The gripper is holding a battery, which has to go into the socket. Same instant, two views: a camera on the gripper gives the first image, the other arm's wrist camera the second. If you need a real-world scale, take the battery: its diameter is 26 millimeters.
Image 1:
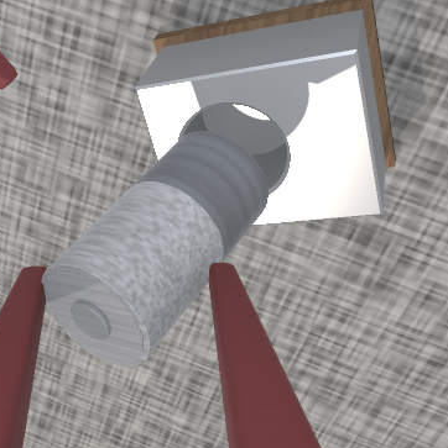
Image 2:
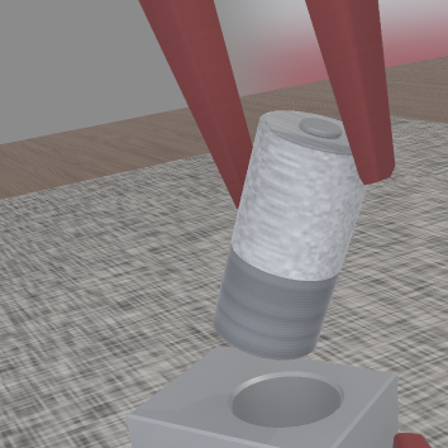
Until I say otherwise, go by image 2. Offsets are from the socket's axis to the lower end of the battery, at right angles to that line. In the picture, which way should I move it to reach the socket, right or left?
right
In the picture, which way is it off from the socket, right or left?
left
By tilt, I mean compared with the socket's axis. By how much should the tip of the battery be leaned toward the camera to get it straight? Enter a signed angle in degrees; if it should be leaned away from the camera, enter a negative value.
7°
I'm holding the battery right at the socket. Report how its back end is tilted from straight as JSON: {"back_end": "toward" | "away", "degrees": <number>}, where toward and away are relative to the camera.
{"back_end": "toward", "degrees": 7}
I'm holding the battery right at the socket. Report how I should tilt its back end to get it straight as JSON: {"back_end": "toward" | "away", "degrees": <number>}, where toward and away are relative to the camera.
{"back_end": "away", "degrees": 7}
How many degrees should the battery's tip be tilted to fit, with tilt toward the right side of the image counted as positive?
18°
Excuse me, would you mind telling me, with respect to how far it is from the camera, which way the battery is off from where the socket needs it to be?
Too near the camera
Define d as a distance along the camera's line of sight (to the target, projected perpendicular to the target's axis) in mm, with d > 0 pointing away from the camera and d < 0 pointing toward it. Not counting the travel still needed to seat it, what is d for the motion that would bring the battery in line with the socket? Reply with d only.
3
